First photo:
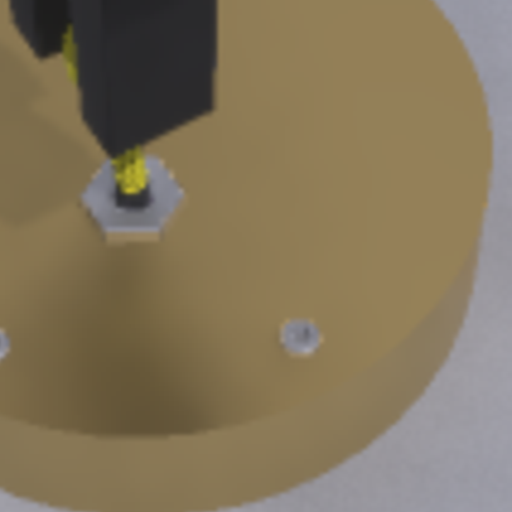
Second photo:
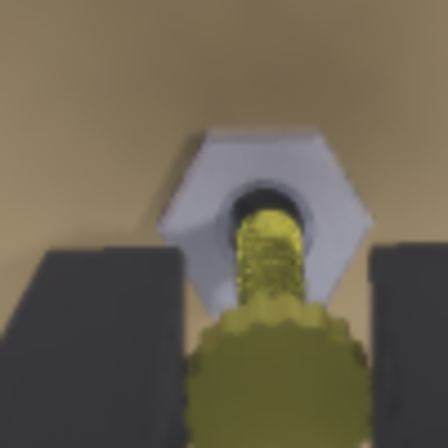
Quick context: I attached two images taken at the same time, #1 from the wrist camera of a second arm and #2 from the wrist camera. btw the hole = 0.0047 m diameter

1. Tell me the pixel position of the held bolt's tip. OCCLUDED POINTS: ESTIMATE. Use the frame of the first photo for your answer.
(131, 180)
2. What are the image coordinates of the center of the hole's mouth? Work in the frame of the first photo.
(132, 192)
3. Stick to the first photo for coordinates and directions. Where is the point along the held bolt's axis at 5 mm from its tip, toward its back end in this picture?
(127, 157)
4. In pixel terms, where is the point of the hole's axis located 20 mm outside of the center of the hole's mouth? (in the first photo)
(124, 90)
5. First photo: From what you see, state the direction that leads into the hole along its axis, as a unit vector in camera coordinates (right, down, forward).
[0.06, 0.55, 0.83]
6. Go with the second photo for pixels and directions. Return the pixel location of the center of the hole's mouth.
(264, 229)
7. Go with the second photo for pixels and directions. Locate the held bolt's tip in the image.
(268, 240)
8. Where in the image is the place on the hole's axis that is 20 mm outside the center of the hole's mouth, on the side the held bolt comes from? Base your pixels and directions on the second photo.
(264, 312)
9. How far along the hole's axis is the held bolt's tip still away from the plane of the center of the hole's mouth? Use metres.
0.0028 m
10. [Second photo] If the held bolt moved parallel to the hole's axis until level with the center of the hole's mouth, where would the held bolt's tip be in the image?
(268, 230)
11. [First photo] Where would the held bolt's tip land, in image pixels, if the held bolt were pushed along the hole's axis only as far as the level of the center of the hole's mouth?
(132, 193)
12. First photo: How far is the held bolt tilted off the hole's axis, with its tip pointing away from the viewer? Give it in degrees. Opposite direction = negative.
3
